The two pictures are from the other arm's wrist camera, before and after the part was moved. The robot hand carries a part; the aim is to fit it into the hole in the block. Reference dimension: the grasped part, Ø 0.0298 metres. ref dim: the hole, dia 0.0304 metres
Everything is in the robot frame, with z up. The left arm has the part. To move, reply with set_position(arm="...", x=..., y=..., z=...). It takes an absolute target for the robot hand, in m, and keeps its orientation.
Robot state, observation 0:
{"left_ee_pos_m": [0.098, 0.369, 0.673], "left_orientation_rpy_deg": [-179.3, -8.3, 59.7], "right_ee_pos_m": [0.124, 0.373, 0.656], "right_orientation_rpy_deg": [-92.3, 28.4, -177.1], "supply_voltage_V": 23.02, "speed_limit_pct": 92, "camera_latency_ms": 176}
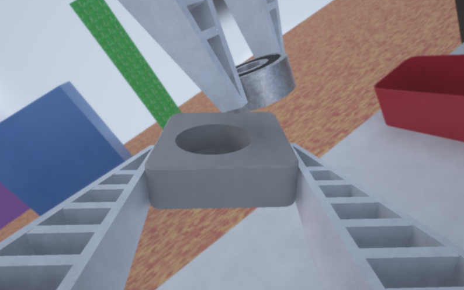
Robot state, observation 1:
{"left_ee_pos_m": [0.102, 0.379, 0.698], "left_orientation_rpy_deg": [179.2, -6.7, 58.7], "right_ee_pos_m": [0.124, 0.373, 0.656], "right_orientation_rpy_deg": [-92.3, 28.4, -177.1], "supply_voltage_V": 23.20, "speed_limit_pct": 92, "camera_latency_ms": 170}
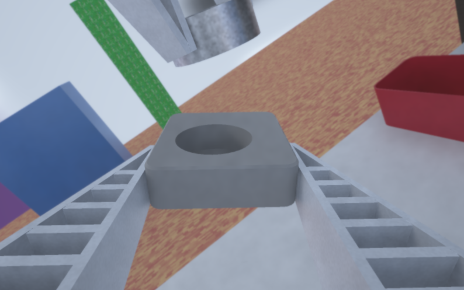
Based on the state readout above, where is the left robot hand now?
[0.102, 0.379, 0.698]

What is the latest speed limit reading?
92%

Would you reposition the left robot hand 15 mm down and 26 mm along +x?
set_position(arm="left", x=0.128, y=0.379, z=0.683)
